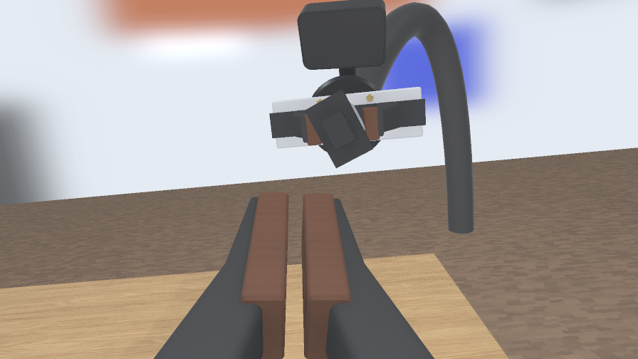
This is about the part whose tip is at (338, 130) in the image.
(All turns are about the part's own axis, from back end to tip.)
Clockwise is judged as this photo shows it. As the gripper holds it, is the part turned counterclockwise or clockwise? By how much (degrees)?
counterclockwise, 24°
